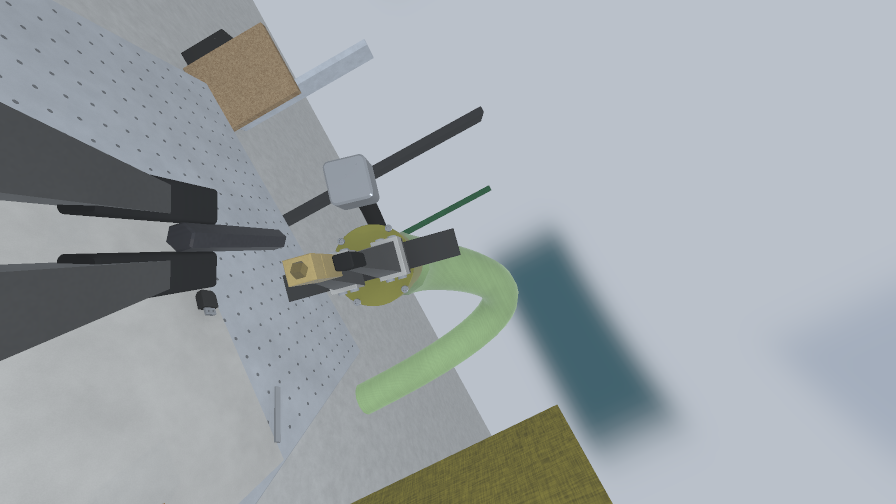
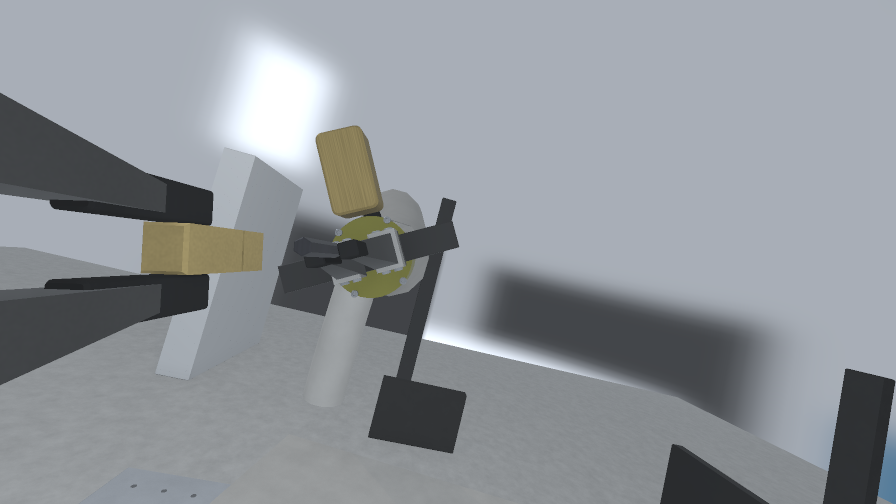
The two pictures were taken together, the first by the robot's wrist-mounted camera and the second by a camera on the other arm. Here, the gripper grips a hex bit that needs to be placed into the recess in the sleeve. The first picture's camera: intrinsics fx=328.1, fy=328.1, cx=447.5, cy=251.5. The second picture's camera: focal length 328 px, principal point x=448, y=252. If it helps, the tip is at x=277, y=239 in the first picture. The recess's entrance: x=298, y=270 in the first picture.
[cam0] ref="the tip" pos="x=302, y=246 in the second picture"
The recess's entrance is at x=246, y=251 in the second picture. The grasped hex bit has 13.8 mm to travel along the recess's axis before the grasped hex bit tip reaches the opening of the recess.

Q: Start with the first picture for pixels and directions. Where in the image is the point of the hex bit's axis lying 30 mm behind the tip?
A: x=206, y=237

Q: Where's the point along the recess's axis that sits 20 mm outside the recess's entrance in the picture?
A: x=267, y=271

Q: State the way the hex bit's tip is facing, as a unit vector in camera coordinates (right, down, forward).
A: [0.03, -0.02, 1.00]

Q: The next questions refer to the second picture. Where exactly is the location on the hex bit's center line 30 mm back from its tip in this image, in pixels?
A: x=330, y=249

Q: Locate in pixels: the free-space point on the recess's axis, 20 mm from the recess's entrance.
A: x=282, y=252

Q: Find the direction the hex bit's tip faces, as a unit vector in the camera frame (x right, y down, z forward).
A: [0.04, -0.03, -1.00]

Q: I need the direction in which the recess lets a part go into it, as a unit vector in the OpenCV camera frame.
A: [-0.01, -0.02, -1.00]

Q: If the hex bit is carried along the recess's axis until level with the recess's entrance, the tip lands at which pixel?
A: x=280, y=244

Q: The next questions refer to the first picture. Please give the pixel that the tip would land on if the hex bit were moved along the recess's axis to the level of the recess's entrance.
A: x=298, y=242

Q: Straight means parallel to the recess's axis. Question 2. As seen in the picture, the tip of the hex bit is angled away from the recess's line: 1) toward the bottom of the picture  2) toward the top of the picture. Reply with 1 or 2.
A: 2

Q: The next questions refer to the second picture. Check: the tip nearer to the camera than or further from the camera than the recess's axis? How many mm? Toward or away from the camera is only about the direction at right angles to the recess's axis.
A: nearer, 9.9 mm

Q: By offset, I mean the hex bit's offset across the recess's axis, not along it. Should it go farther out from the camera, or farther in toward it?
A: Farther out from the camera, 9.9 mm.
